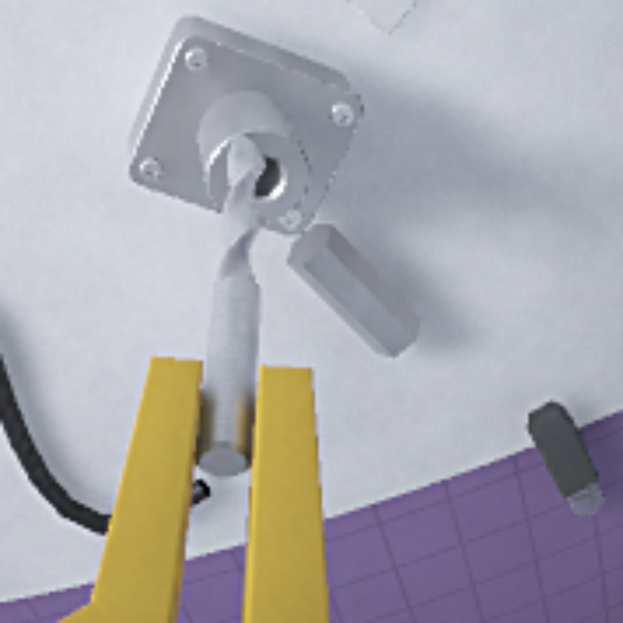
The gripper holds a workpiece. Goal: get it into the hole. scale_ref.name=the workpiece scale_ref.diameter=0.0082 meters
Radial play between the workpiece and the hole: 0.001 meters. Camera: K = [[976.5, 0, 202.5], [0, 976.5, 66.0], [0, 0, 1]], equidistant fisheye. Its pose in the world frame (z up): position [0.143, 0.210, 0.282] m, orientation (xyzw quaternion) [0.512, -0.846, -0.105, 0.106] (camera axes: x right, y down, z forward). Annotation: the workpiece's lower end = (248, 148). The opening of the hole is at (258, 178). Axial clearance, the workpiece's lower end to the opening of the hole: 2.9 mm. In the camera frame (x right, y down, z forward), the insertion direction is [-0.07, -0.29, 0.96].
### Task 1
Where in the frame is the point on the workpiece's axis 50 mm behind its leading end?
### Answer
(236, 303)
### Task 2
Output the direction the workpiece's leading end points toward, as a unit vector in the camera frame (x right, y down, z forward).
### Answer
[0.08, -0.45, 0.89]
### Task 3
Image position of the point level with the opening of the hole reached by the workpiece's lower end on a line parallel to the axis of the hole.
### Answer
(246, 143)
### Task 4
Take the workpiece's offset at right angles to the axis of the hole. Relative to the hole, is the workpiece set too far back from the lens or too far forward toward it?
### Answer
Too far forward toward the lens, 8.6 mm.
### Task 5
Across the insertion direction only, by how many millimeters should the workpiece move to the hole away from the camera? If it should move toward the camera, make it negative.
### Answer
+8.6 mm
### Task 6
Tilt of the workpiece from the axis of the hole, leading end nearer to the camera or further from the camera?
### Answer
Nearer
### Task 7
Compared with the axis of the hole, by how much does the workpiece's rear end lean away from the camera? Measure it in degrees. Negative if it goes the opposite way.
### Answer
7.2
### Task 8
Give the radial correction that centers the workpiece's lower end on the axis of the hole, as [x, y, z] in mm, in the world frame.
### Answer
[-8.5, 1.2, 0.0]
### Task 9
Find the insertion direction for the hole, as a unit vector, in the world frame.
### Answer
[0.00, 0.00, -1.00]
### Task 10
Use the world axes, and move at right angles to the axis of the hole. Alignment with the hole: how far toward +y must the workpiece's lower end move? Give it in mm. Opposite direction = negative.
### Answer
1.2
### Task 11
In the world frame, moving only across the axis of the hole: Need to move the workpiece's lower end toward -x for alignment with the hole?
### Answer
Yes
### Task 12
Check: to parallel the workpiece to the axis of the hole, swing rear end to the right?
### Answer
Yes
